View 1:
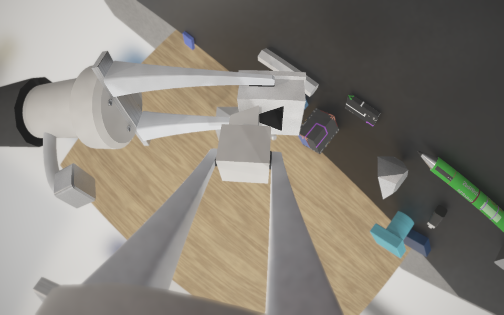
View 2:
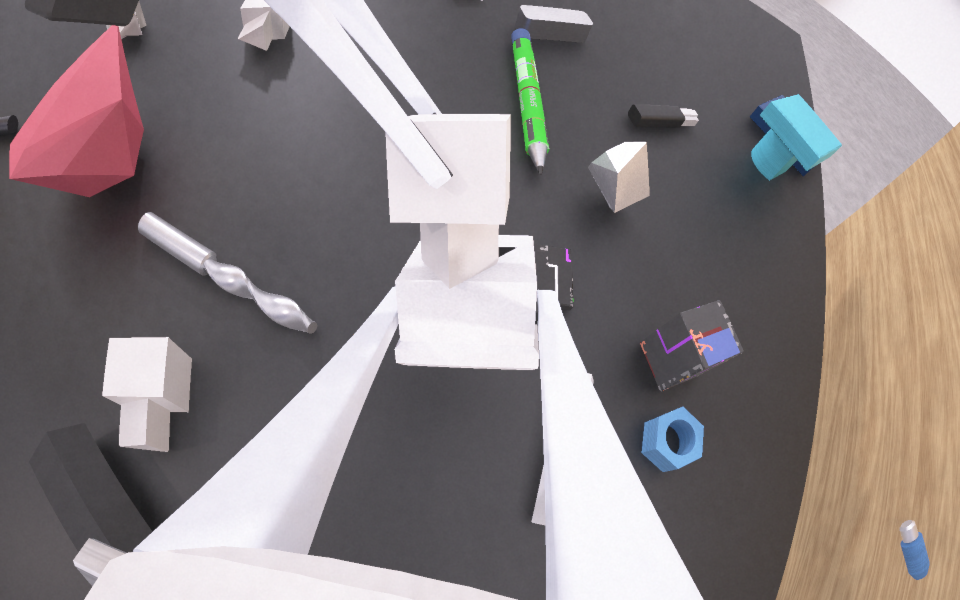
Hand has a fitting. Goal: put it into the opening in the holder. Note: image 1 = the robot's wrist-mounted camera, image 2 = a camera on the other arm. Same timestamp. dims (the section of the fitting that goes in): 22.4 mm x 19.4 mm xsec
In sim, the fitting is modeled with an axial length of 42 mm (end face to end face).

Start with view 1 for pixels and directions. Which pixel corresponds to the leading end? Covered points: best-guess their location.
(249, 115)
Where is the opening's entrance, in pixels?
(270, 118)
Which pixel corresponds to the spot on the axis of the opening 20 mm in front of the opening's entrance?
(269, 144)
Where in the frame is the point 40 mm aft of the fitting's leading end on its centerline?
(244, 169)
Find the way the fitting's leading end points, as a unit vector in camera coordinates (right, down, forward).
[0.07, -0.88, 0.47]
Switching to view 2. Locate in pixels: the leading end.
(456, 271)
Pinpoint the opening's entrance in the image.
(472, 254)
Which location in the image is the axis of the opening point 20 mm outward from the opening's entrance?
(471, 190)
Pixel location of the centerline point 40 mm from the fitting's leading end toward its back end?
(454, 124)
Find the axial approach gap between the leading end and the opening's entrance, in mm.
0.2 mm
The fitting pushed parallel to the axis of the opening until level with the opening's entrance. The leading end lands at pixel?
(456, 271)
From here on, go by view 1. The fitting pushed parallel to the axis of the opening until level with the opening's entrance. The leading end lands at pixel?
(249, 115)
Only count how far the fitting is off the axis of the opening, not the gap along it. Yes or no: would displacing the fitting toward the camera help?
No
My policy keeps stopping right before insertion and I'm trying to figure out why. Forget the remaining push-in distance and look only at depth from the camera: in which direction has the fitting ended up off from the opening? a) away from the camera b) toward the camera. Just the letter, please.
b
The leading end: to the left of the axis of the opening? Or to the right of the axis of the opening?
left
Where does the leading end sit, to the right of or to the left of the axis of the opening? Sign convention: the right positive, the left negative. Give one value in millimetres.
-14.3
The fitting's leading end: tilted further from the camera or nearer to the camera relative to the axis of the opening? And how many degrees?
0°
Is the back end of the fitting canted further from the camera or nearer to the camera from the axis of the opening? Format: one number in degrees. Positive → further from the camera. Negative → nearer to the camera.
0
